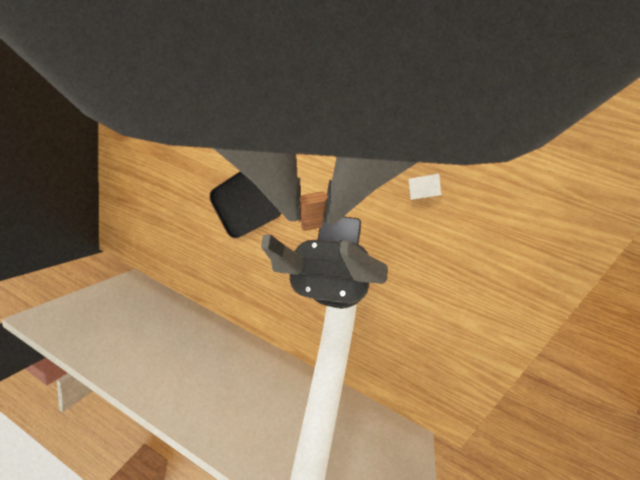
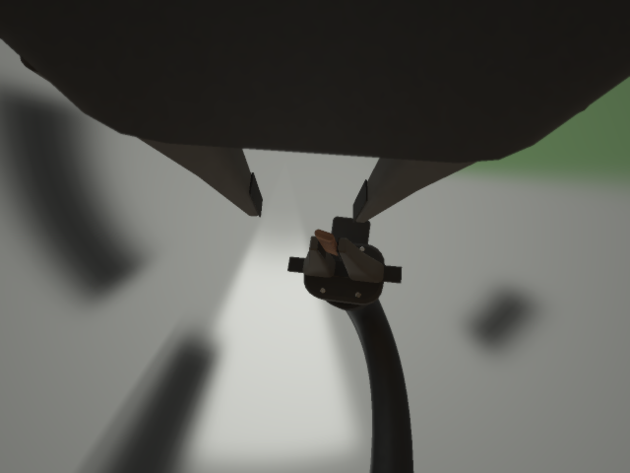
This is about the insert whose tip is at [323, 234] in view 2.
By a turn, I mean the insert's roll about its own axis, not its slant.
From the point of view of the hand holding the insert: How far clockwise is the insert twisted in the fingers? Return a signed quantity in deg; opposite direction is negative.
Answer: -15.4

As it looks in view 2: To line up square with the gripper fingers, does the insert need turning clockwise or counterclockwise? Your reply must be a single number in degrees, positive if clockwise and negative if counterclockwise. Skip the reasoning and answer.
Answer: -15.4

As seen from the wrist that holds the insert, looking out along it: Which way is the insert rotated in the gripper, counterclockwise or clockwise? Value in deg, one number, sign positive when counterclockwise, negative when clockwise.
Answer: 15.4
